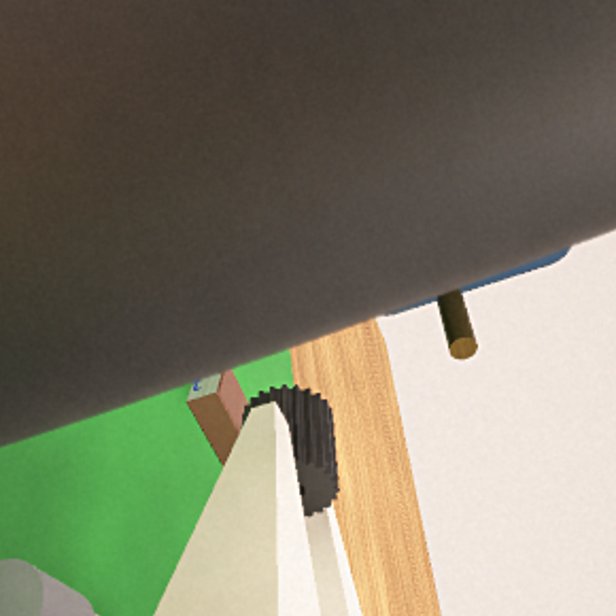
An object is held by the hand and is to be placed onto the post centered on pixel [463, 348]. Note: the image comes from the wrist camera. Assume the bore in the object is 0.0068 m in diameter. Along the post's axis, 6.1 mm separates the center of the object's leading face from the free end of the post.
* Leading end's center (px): (287, 417)
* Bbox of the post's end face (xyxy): [449, 337, 477, 359]
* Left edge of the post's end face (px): (449, 350)
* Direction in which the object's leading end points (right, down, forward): [-0.02, -0.77, 0.64]
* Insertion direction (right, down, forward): [0.00, -0.74, 0.68]
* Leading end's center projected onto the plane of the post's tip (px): (287, 400)
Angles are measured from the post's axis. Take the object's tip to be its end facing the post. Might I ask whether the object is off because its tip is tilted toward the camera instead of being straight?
Yes
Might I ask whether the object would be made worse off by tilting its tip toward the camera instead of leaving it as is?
Yes
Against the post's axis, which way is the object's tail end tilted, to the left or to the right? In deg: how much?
1° right
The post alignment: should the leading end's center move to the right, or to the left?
Right
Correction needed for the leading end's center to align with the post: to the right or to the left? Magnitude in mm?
41.2 mm right
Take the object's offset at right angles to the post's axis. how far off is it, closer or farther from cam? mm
farther, 8.1 mm
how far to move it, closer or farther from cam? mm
closer, 8.1 mm
